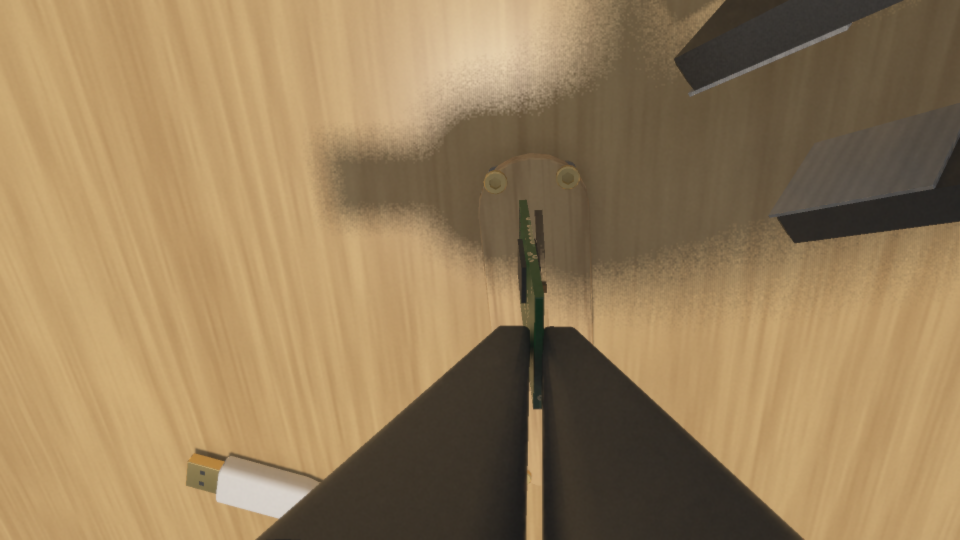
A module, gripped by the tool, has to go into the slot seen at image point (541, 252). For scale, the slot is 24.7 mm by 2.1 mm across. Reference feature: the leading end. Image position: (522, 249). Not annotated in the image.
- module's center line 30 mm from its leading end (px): (534, 332)
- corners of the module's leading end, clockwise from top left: (519, 199), (526, 199), (526, 295), (519, 295)
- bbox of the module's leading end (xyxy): [519, 199, 526, 295]
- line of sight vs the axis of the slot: 24 degrees
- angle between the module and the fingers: 6 degrees
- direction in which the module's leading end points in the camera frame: [-0.01, -0.52, 0.85]
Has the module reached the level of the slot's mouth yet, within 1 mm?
no
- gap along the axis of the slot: 28 mm
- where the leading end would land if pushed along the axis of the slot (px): (525, 206)
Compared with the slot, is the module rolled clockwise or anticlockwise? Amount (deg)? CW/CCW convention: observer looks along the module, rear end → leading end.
clockwise, 4 degrees
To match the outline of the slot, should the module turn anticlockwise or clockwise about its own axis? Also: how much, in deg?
anticlockwise, 4 degrees
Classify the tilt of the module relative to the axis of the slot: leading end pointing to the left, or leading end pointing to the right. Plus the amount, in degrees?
left, 6 degrees
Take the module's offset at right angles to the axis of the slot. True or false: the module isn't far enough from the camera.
True
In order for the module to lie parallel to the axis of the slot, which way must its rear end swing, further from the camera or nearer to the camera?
nearer
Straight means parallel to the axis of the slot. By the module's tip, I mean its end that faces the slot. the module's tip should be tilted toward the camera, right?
no
